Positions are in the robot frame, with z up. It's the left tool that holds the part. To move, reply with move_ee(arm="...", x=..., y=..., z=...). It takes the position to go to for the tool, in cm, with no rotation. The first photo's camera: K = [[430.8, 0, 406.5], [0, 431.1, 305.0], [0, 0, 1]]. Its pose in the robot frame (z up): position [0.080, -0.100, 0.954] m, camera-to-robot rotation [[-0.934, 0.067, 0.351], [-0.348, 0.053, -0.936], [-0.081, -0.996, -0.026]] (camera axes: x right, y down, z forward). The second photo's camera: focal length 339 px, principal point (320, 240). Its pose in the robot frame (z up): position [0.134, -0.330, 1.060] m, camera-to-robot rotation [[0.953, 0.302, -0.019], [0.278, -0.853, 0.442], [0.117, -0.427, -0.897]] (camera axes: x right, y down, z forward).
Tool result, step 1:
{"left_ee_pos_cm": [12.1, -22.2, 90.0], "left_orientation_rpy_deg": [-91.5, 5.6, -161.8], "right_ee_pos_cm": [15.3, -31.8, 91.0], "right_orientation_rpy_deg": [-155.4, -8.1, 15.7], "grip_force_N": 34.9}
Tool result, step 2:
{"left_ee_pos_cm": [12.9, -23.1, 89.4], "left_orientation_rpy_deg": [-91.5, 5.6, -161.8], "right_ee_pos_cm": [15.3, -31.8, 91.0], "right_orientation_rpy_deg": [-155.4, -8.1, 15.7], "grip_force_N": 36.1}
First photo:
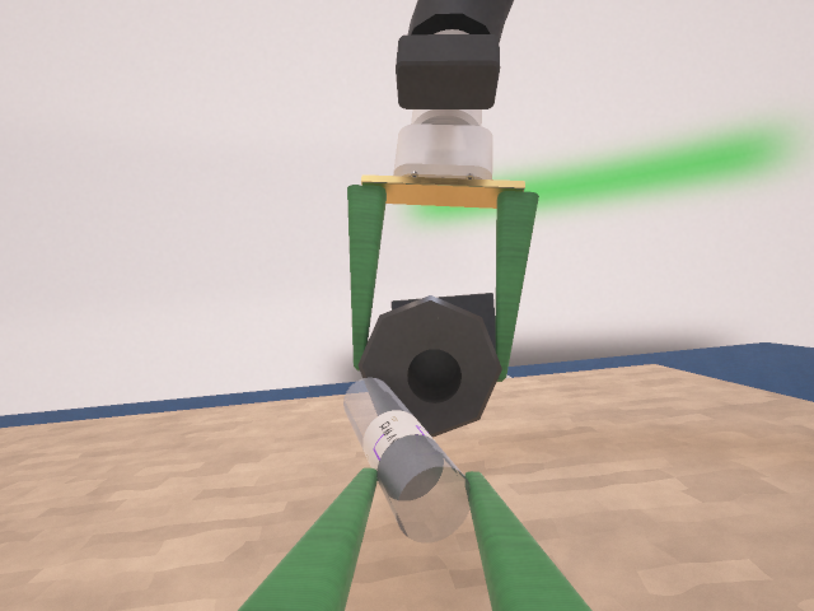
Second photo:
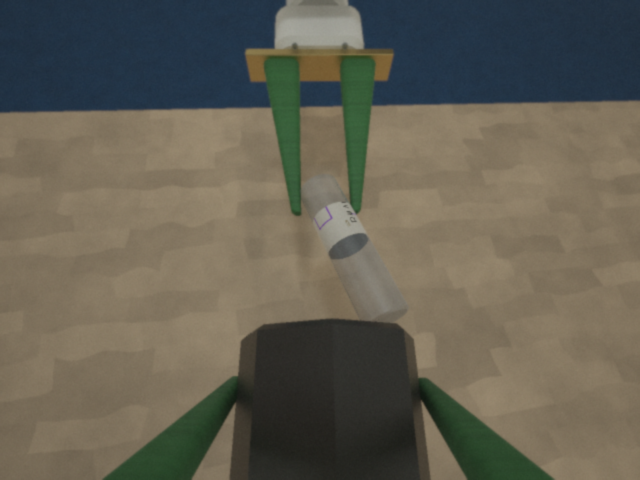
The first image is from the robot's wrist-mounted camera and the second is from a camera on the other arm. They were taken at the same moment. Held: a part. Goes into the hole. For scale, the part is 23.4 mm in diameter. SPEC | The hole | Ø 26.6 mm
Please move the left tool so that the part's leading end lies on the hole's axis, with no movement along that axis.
move_ee(arm="left", x=9.8, y=-24.1, z=90.2)
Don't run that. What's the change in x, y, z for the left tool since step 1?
[0.8, -0.9, -0.6]
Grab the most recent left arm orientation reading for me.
[-91.5, 5.6, -161.8]
